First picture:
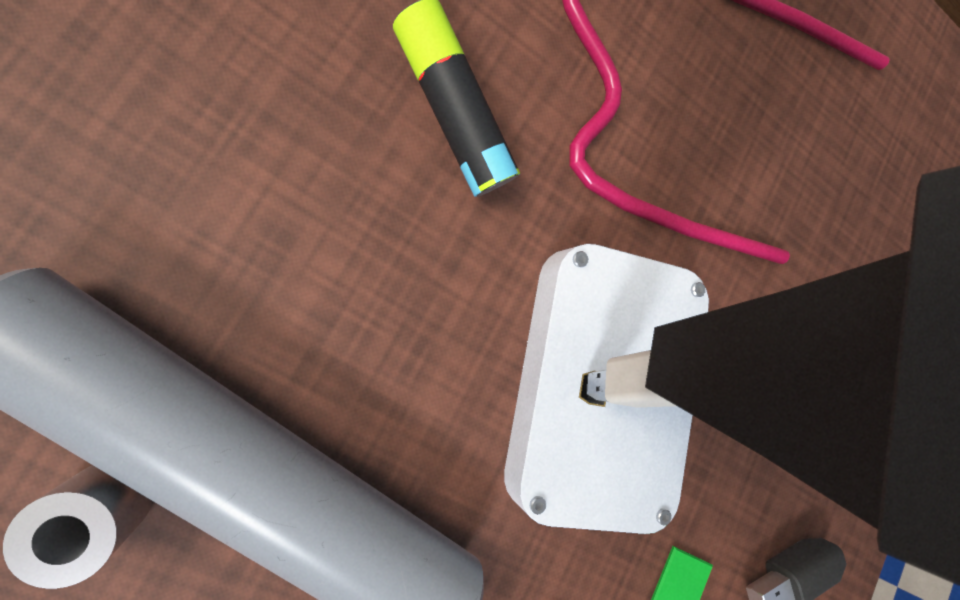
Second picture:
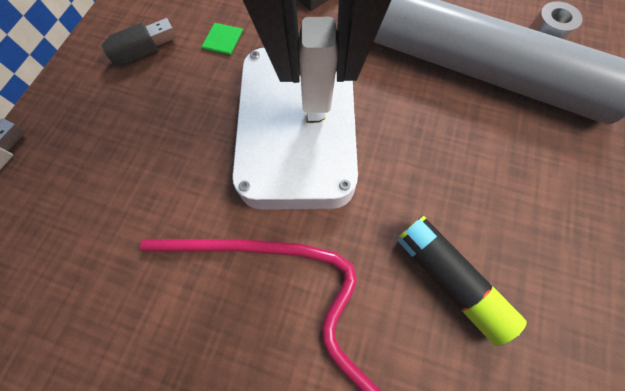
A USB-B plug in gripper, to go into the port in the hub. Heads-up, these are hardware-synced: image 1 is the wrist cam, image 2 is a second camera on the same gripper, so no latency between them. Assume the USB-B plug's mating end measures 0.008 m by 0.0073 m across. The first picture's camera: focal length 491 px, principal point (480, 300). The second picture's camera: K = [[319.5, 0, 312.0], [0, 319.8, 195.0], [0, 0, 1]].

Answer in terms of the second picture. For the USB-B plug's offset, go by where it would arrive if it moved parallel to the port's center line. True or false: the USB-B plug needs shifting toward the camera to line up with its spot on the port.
False

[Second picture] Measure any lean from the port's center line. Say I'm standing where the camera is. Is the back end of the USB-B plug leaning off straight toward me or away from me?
Toward
